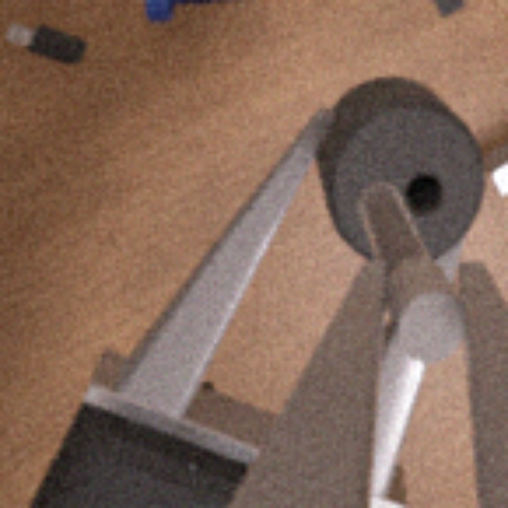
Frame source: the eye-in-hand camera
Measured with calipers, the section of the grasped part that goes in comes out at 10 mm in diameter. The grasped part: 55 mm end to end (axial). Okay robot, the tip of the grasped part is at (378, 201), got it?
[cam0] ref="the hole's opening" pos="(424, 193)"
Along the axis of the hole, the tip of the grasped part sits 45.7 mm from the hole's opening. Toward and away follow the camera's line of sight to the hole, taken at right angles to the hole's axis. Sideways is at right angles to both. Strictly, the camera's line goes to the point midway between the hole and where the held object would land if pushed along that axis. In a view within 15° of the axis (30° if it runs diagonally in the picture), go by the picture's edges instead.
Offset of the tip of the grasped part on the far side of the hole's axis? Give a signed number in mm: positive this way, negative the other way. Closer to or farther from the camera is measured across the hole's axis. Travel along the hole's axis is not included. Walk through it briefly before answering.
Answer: Leading end at (378, 201), hole at (424, 193)
Gap along the axis ≈ 45.7 mm
Pushed straight in, it lands at (356, 150)
Its miss has a component of 74.1 px towards the camera
Scale that way ≈ 3.43 px/mm
Offset = 74.1 / 3.43 = 21.6 mm
Answer: -21.6
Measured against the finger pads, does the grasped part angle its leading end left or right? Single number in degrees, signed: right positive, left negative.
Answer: -13
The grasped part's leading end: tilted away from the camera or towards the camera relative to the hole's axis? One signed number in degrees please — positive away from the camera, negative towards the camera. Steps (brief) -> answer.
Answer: Leading end at (378, 201)
50 mm back along its center line: (425, 311)
If it were straight, that would be at (418, 290)
The difference has a component of 22.1 px away from the camera
At about 5.49 px/mm, that's 22.1 / 5.49 = 4.0 mm
Its rear end leans asin(4.0 / 50) = 5° that way, so its leading end points towards the camera
Answer: -5
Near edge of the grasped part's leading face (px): (370, 185)
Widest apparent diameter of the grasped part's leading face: 40 px
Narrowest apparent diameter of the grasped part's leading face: 36 px
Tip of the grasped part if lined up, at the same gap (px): (461, 253)
